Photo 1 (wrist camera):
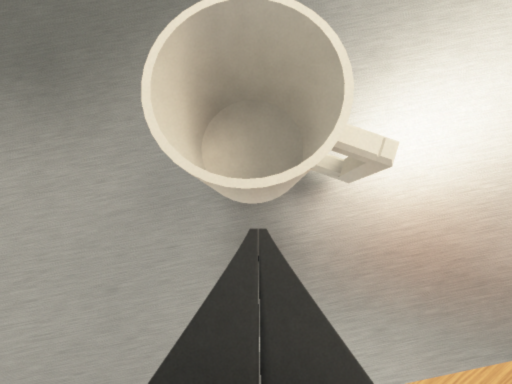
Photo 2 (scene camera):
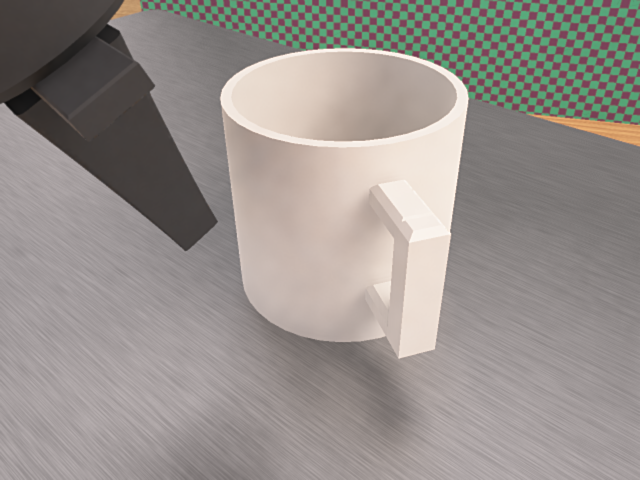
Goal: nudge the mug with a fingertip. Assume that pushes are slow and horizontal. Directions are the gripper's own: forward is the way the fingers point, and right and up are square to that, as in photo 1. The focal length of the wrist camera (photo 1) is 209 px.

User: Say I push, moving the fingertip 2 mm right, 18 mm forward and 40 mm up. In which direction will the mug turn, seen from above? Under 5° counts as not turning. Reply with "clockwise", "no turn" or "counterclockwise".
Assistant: no turn
